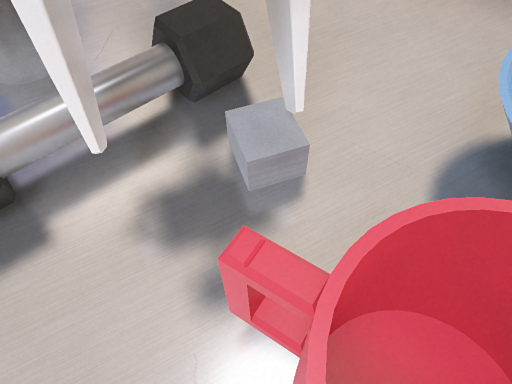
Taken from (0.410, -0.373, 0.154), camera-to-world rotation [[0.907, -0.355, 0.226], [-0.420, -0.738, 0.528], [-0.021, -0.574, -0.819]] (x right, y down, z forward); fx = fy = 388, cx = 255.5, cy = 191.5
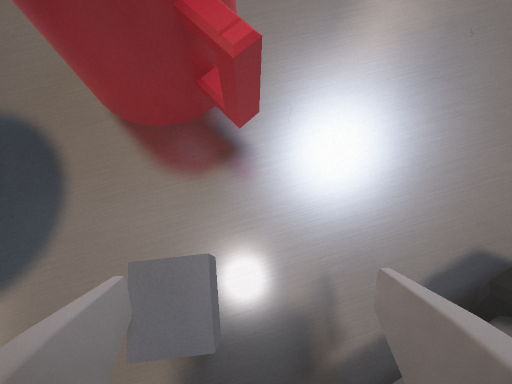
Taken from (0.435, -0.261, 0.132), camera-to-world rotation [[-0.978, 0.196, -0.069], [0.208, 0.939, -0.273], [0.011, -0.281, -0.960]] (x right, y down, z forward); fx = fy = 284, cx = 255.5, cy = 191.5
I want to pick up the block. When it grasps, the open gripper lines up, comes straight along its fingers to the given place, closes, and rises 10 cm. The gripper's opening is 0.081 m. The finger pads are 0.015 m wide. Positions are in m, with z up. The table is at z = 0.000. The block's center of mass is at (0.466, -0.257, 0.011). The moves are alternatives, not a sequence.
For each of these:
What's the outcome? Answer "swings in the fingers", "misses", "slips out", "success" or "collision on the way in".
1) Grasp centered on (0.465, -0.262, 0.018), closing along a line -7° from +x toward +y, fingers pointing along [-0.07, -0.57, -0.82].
success
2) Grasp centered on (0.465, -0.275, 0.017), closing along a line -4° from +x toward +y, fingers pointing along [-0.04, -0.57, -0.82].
success
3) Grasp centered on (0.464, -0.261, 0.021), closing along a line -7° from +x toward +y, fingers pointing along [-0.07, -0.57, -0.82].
success
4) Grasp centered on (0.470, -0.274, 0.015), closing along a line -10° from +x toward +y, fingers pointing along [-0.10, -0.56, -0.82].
success
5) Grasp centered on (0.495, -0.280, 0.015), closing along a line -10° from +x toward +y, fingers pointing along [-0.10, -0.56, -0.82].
collision on the way in
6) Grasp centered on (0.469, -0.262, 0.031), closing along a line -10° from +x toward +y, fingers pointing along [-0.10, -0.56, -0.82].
misses
